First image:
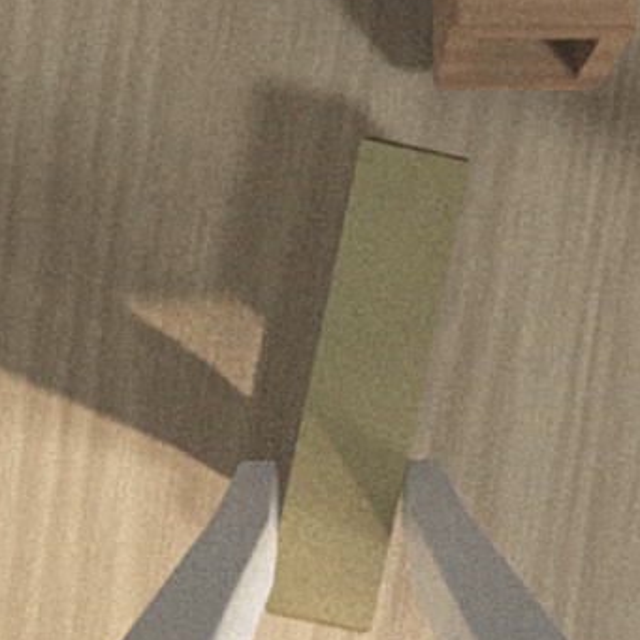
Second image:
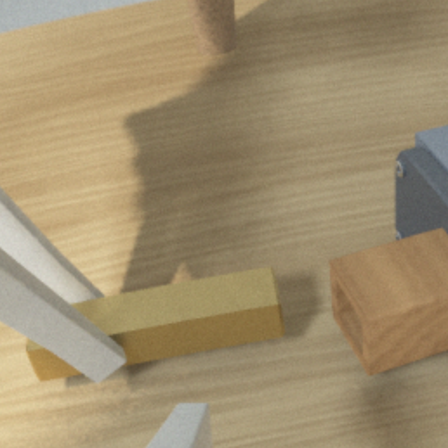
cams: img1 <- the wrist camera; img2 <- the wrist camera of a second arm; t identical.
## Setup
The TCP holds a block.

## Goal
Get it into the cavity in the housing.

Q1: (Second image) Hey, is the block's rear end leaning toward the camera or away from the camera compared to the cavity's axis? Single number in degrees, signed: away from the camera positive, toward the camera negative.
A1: 10
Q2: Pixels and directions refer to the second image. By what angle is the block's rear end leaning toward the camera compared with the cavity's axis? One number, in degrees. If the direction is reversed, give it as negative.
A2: -10
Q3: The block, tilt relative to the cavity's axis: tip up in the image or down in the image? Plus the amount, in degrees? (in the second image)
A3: 8 degrees down
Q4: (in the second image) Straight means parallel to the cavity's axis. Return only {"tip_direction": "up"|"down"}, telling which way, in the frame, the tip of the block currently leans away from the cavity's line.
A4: {"tip_direction": "down"}
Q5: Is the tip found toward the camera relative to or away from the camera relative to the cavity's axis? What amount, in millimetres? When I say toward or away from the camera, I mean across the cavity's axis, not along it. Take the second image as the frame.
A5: 12 mm away
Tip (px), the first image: [414, 158]
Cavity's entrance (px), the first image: [529, 59]
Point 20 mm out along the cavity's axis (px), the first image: [531, 213]
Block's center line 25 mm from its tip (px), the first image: [375, 344]
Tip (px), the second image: [280, 300]
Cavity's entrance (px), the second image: [349, 318]
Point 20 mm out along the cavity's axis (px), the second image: [268, 344]
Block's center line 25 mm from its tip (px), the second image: [178, 318]
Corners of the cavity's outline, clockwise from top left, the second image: [335, 279], [361, 320], [363, 357], [337, 315]
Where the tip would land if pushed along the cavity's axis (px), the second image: [326, 286]
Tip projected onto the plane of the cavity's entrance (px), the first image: [413, 66]
